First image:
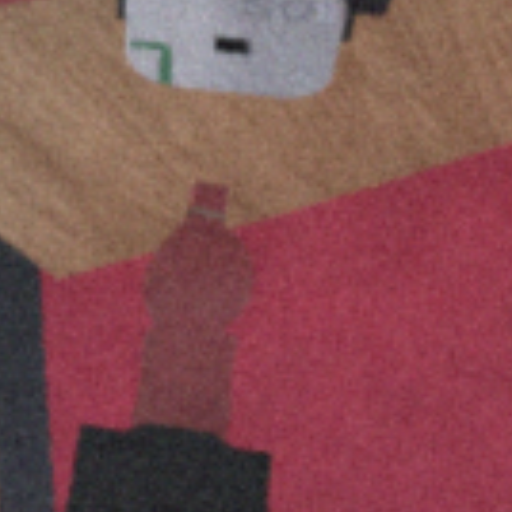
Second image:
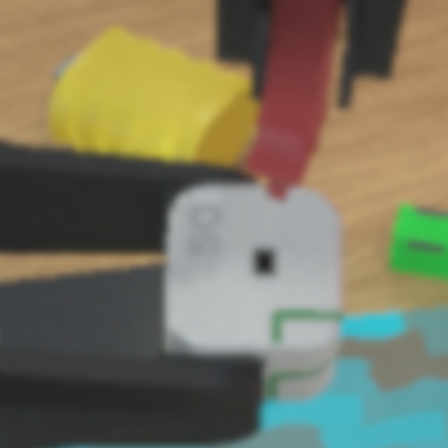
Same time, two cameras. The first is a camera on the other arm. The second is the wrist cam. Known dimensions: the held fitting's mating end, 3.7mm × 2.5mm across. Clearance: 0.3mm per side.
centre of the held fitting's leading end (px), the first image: [209, 187]
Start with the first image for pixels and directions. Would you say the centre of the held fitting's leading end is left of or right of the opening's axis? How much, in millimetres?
left, 0.8 mm
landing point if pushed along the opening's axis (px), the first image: [224, 50]
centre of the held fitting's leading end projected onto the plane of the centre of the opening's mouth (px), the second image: [273, 267]
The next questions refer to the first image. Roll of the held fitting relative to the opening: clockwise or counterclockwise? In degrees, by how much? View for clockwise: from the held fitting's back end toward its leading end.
Unclear from this view: probably between 43° clockwise and 5° clockwise. A closer look or another angle would help.
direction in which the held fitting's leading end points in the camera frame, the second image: [-0.13, 0.60, 0.79]
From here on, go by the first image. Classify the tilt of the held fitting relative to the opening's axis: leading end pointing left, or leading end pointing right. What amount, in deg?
right, 1°
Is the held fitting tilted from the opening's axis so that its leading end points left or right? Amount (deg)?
right, 1°
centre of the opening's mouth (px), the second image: [264, 262]
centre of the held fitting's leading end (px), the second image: [279, 188]
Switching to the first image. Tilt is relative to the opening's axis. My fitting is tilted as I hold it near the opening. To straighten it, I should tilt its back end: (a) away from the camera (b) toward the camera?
b
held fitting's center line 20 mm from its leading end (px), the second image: [295, 91]
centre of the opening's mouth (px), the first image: [232, 45]
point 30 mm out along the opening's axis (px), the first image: [208, 273]
